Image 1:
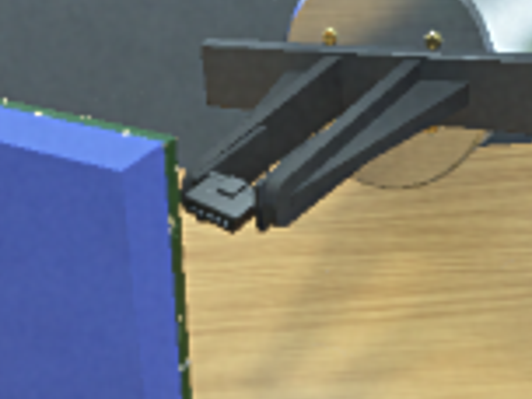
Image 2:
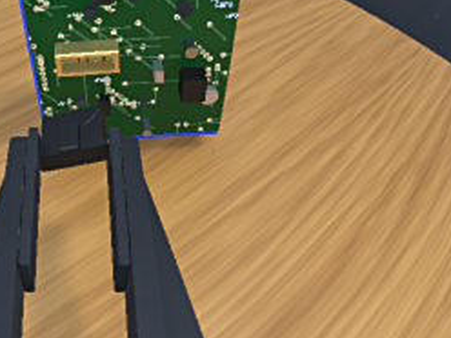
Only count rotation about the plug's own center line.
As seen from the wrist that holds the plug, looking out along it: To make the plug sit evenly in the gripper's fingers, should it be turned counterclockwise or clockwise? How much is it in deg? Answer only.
16° clockwise

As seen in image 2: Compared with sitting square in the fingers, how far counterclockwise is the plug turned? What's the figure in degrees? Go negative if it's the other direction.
+16

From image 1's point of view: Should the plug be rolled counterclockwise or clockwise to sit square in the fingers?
Counterclockwise

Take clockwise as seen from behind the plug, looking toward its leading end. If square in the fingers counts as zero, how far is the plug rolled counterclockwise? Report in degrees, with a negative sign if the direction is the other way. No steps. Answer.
+16
